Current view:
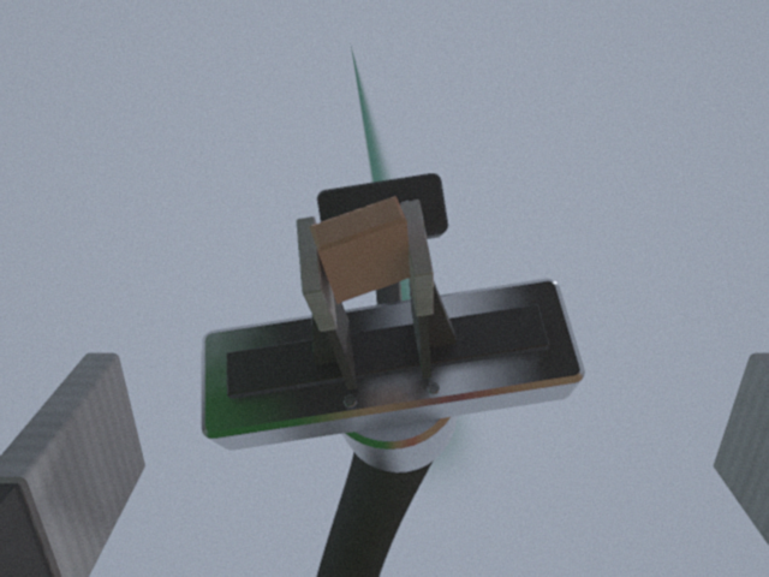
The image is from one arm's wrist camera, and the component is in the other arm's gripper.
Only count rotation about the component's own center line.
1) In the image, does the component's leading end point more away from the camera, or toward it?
toward
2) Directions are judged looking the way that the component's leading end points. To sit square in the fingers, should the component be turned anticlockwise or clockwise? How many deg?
12° anticlockwise
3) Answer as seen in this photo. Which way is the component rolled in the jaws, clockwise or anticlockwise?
anticlockwise
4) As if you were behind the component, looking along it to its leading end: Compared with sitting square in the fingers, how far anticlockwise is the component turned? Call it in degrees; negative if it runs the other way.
-12
